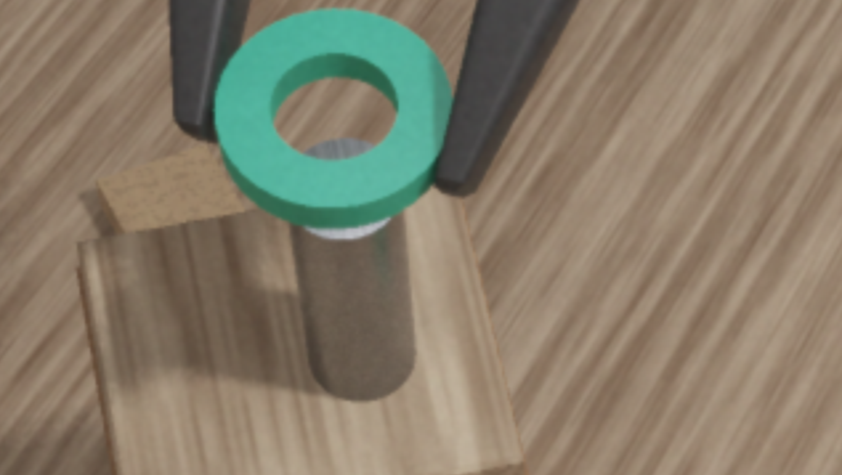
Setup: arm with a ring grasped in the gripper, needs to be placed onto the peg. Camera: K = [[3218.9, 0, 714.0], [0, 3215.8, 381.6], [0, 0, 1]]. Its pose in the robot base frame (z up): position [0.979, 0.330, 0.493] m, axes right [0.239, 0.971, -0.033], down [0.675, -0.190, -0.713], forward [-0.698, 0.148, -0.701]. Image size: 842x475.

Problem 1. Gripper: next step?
It's lined up and straight, so push it straight on.
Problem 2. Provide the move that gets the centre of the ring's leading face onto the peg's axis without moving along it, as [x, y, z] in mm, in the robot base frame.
[-0.1, 0.1, 0.0]
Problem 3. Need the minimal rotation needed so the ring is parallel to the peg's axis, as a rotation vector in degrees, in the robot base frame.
[1, 0, 0]
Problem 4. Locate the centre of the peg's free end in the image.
[343, 188]
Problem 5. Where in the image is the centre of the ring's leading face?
[336, 130]
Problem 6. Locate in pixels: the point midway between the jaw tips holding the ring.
[324, 165]
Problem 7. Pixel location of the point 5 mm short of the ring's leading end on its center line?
[334, 112]
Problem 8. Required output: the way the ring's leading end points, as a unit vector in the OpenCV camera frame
[-0.05, 0.47, 0.88]
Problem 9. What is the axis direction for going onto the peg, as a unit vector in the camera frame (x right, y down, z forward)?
[-0.04, 0.47, 0.88]
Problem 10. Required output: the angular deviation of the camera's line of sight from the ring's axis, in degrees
33°
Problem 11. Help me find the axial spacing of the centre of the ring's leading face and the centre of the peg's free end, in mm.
17.0 mm
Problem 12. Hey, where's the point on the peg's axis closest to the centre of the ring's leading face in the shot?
[336, 129]
